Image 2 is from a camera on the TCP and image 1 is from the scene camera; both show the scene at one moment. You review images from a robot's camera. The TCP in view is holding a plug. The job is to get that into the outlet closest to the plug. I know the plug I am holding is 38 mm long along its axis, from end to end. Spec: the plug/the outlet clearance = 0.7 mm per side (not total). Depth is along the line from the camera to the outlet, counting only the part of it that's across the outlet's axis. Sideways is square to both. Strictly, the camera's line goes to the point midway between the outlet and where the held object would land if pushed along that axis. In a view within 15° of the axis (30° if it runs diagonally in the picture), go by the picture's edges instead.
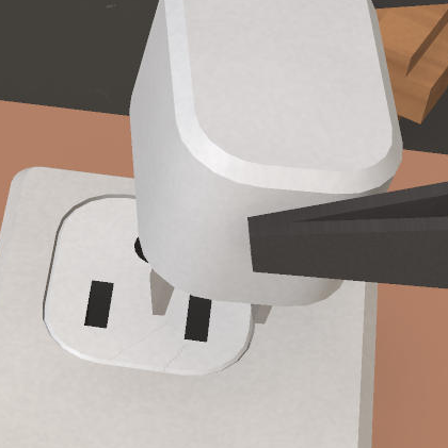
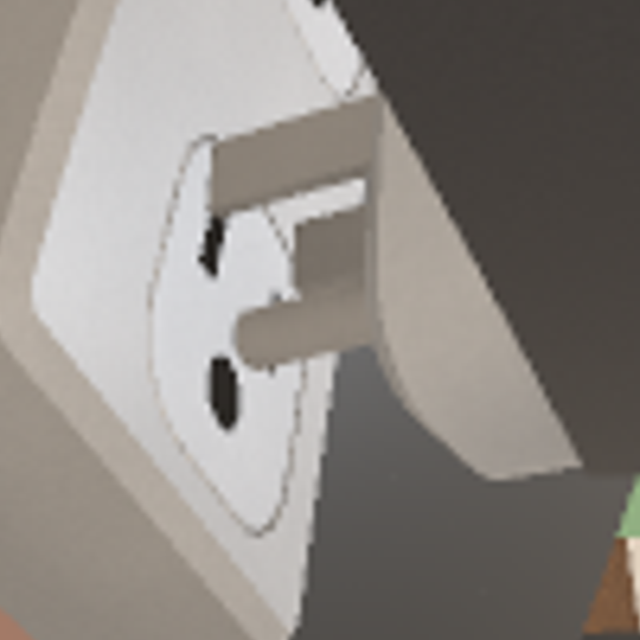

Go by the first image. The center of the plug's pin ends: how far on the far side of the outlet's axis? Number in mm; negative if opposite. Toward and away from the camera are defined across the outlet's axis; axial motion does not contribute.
-0.1
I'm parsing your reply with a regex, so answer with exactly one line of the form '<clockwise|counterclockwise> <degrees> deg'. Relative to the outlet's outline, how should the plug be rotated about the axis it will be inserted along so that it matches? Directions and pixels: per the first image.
clockwise 10 deg
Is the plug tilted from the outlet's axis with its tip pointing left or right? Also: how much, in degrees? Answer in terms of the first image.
7 degrees left
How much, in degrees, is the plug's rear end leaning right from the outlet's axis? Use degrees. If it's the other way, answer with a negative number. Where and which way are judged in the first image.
7
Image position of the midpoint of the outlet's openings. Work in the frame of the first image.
x=152, y=280
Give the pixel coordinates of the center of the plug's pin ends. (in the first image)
x=202, y=269
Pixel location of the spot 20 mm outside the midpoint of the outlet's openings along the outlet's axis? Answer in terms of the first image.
x=167, y=173
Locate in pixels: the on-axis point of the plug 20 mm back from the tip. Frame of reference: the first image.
x=242, y=163
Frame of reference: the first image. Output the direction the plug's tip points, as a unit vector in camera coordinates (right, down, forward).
[-0.11, 0.60, 0.80]
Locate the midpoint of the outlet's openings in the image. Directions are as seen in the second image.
x=235, y=334
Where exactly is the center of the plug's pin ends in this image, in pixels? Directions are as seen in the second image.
x=250, y=277
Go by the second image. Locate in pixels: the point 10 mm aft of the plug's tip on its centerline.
x=371, y=244
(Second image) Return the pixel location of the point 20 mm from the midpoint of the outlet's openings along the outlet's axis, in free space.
x=483, y=296
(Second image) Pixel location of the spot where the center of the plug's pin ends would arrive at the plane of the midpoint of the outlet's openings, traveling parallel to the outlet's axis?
x=205, y=285
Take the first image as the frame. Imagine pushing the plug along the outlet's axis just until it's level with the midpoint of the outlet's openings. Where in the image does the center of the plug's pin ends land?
x=199, y=288
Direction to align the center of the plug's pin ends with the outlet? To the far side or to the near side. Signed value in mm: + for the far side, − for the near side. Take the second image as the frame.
4.3
